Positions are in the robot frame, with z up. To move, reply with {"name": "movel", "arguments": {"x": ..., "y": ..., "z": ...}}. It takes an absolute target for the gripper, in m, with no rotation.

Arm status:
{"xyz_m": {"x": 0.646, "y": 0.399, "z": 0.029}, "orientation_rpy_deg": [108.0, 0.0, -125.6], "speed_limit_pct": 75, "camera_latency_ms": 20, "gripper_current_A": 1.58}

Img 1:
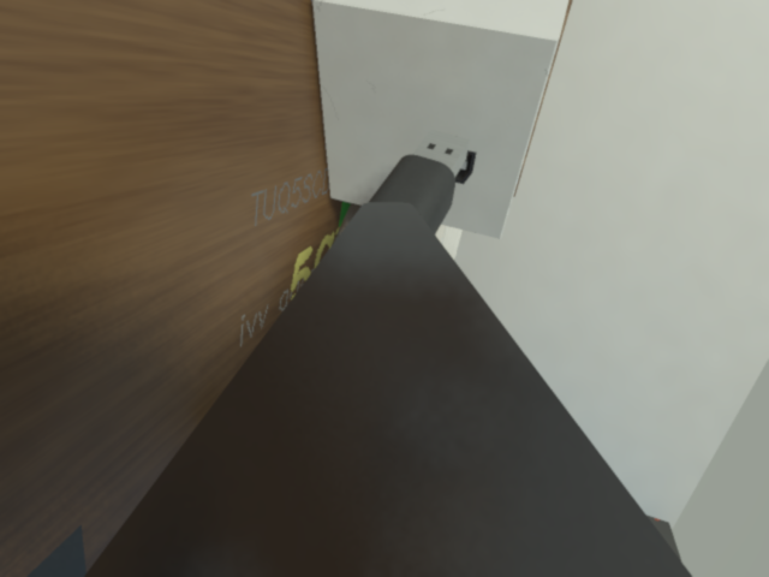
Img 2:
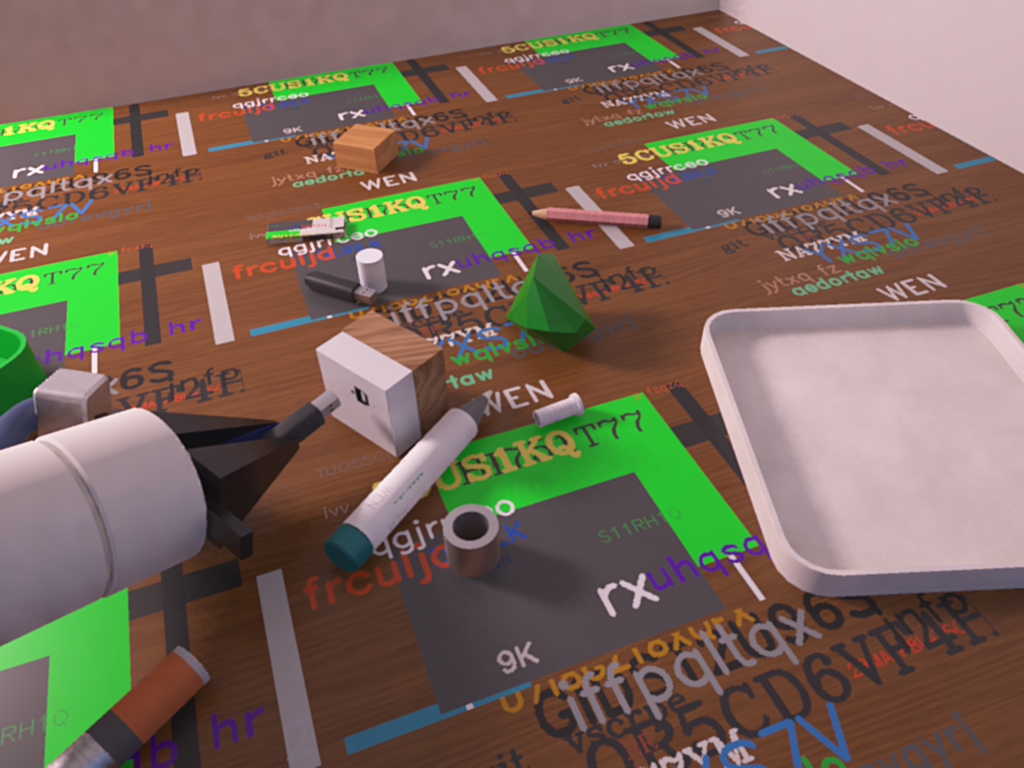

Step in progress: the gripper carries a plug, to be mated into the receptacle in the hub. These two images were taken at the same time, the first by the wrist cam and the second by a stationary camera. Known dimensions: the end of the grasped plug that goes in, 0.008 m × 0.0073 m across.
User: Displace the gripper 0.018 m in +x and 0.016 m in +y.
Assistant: {"name": "movel", "arguments": {"x": 0.664, "y": 0.415, "z": 0.029}}

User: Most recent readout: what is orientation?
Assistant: [108.0, 0.0, -125.6]
